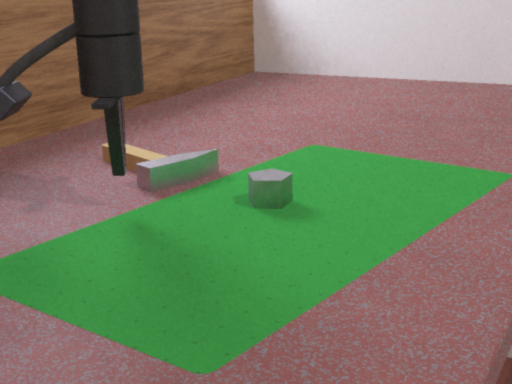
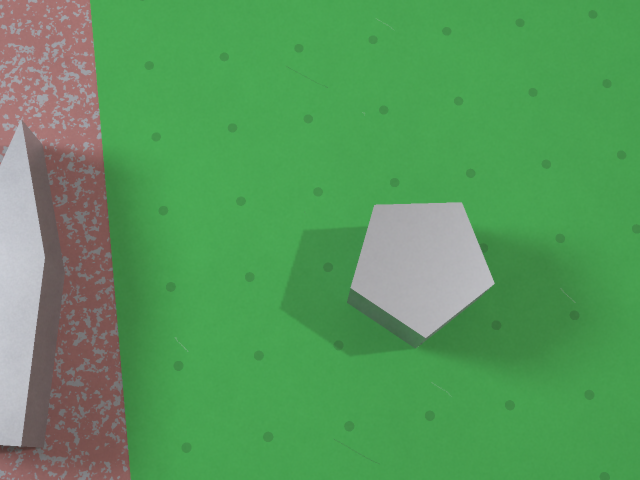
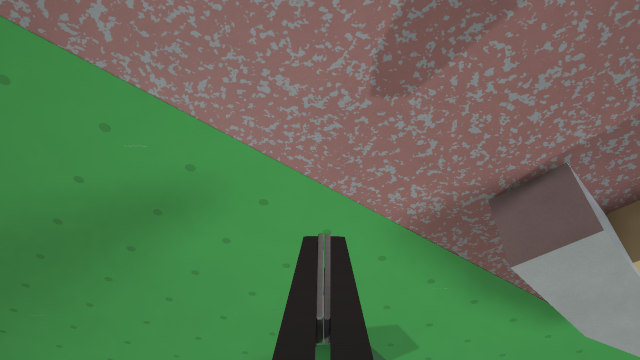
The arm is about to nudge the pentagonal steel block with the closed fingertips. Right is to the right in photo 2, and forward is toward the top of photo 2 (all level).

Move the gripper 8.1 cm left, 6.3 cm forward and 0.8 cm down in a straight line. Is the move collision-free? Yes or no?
Yes
